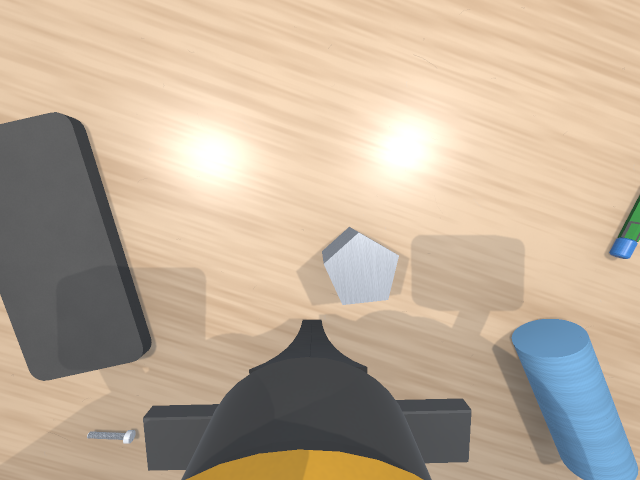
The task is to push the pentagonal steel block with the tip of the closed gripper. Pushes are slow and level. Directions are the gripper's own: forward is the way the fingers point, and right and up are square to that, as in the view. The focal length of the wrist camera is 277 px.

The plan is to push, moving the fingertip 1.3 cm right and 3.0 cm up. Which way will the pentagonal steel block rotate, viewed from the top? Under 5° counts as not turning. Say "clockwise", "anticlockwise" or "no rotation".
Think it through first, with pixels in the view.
The push goes from [312, 326] to [334, 276].
In the view, it goes mostly up.
The center of mass is at [356, 263].
The push's line passes left of the center of mass.
Pushing up, left of the center of mass, turns it clockwise.
Answer: clockwise

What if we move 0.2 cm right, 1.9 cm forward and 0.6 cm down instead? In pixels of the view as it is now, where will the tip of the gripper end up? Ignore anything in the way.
[315, 322]

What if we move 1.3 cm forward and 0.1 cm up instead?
[312, 316]

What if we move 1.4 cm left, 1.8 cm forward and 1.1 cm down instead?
[291, 332]
